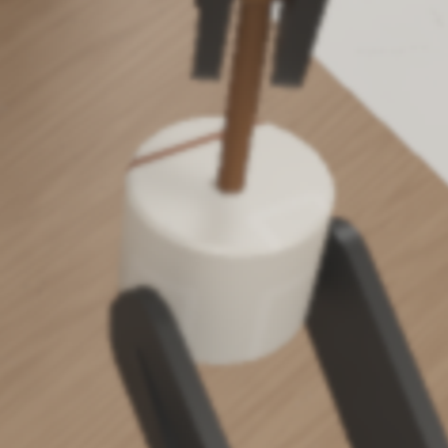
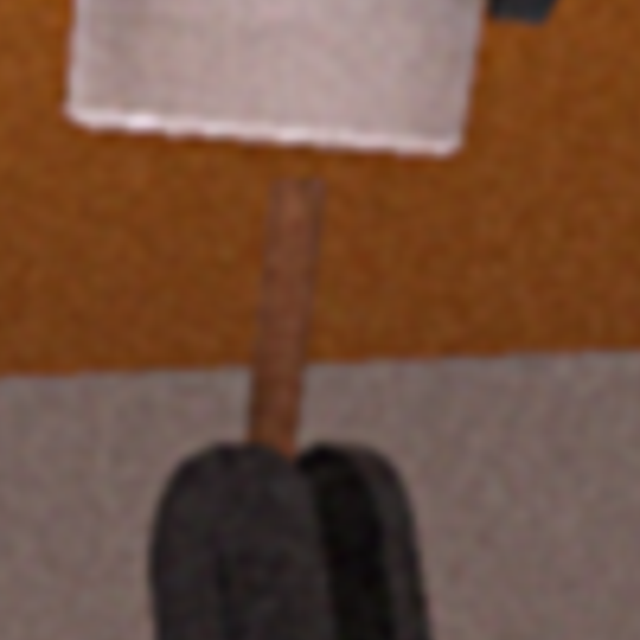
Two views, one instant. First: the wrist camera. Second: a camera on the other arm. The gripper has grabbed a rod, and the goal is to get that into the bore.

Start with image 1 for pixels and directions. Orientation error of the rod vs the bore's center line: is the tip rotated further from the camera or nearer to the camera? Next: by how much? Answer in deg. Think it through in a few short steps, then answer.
Tip at [230, 187]
20 mm back along its center line: [251, 43]
If it were straight, that would be at [254, 41]
The difference has a component of 1.9 px nearer to the camera
At about 4.87 px/mm, that's 1.9 / 4.87 = 0.4 mm
Its tail end leans asin(0.4 / 20) = 1° that way, so its tip points further from the camera
Answer: 1° further

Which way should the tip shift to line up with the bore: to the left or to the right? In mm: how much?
0.5 mm left

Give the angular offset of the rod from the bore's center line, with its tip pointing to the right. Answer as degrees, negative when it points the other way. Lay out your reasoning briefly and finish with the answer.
Tip at [230, 187]
20 mm back along its center line: [251, 43]
If it were straight, that would be at [254, 41]
The difference has a component of 3.1 px to the left
At about 8.12 px/mm, that's 3.1 / 8.12 = 0.4 mm
Its tail end leans asin(0.4 / 20) = 1° that way, so its tip points to the right
Answer: 1

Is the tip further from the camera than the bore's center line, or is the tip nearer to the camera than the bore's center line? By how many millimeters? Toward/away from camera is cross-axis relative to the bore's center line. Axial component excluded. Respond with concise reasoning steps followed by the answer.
Image 1: tip at [230, 187], bore at [226, 182]
Image 2: tip at [299, 179], bore at [270, 138]
Let g be the gap along the axis, d the offset away from image 1's camera, and s the offset to the right in image 1
s ≈ 0.5 mm
In image 1 it looks -0.5 mm out along the axis: 0.81 g + 0.58 d = -0.5
In image 2 it looks 2.6 mm out along the axis: 1.0 g = 2.6
Solving: g = 2.6 mm, d = -4.5 mm
Answer: 4.5 mm nearer
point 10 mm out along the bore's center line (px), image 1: [237, 115]
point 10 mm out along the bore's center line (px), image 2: [252, 283]
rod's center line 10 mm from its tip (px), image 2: [283, 325]
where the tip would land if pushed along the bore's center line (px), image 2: [304, 140]
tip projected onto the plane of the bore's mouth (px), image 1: [227, 203]

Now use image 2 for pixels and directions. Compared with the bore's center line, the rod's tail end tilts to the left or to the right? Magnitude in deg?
2° right
